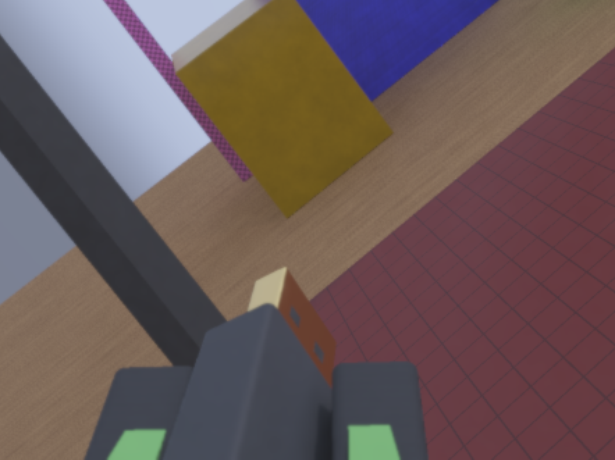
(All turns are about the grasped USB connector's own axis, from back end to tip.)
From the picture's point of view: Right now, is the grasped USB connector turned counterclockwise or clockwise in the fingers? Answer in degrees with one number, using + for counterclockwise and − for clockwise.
29
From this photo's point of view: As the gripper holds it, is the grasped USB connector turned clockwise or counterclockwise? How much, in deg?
Counterclockwise, 29 degrees
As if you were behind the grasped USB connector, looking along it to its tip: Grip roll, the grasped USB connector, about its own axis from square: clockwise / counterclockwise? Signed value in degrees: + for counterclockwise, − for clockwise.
29
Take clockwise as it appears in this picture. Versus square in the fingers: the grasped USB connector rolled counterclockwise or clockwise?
Counterclockwise
